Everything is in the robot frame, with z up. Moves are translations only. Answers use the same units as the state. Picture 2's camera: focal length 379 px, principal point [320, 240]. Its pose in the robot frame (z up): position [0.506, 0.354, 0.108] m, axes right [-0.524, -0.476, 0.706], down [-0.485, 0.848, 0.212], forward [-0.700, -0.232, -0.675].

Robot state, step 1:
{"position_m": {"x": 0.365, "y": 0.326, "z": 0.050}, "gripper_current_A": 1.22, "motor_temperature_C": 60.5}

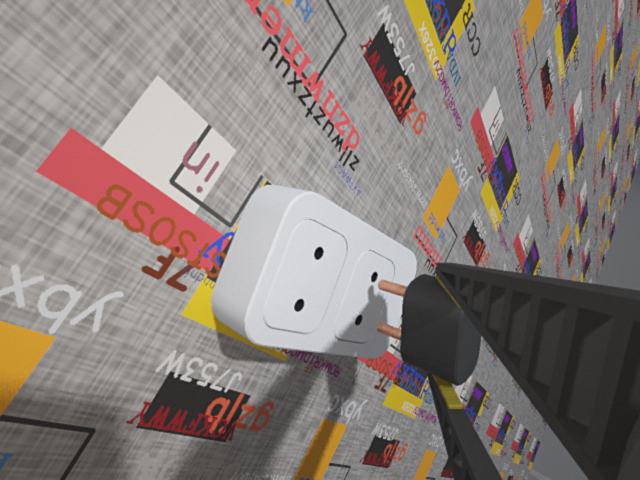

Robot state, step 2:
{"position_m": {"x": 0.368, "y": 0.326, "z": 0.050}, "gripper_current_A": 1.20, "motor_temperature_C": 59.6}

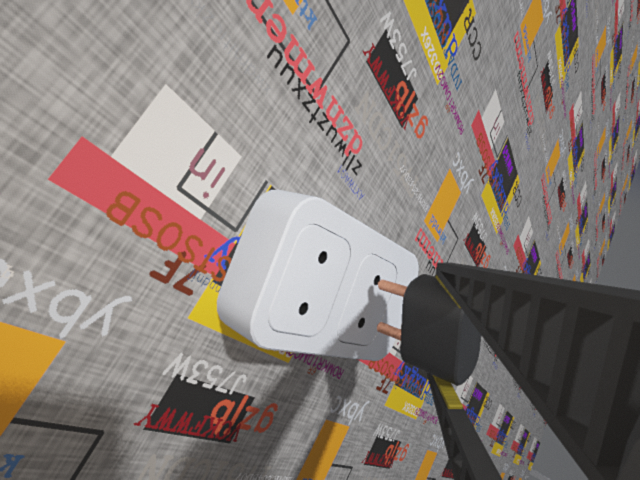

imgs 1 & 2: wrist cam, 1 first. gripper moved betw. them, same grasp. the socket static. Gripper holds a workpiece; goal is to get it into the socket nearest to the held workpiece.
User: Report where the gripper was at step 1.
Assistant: {"x": 0.365, "y": 0.326, "z": 0.050}
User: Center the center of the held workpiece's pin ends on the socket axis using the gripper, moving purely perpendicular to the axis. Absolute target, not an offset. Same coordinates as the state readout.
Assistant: {"x": 0.368, "y": 0.326, "z": 0.050}
